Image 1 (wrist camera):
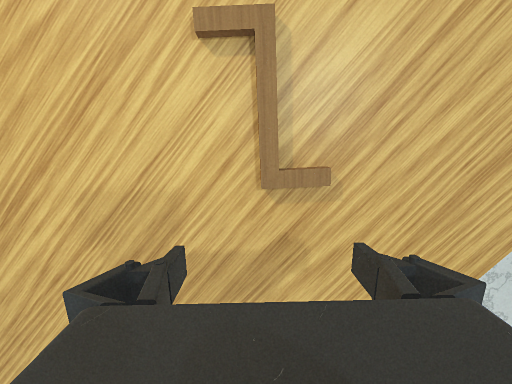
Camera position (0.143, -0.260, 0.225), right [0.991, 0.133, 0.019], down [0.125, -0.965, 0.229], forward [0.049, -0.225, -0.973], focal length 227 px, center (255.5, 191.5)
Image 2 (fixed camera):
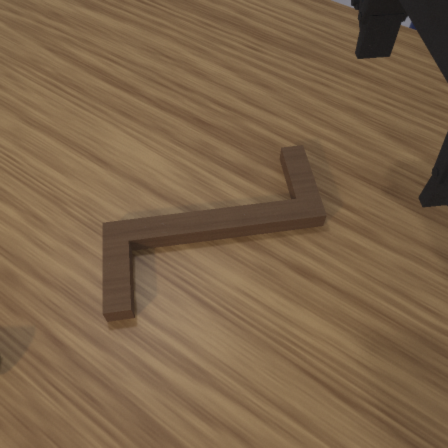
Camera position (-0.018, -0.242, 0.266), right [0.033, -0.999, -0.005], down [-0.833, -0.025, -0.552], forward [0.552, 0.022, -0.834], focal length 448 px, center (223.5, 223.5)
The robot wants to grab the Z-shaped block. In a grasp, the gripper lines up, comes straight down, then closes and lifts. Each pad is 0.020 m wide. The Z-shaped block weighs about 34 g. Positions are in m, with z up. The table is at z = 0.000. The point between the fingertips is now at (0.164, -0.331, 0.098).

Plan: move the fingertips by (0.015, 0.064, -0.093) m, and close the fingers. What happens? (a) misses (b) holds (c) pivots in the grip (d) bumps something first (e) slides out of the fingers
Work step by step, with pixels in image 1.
Open fingertips: (233, 150) and (341, 149)
Their height above the table: 0.006 m
Way in: clear.
The fingers overlap it by 0.008 m from their tips.
Width at the pads: 0.019 m
Once gripped, the pads press on it head-on.
Weight: about 34 g
Center of mass: (267, 105), 0.040 m horizontally from the middle of where it's gripped
The pads can hold that.
Answer: b
